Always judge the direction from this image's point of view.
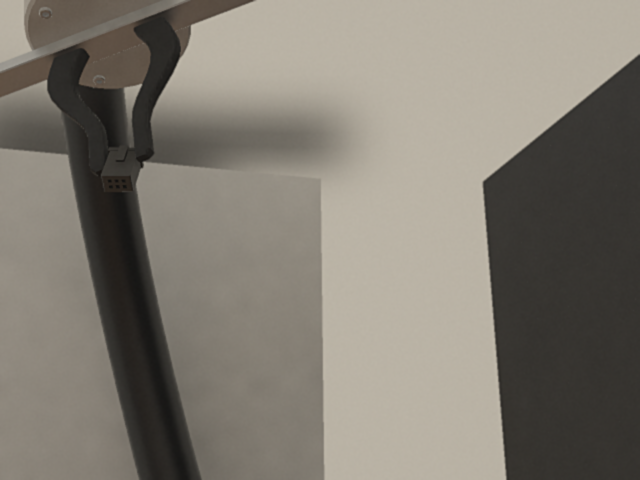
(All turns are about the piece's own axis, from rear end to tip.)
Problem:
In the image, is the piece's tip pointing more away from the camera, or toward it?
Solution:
toward

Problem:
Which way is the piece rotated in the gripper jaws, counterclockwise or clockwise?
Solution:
clockwise
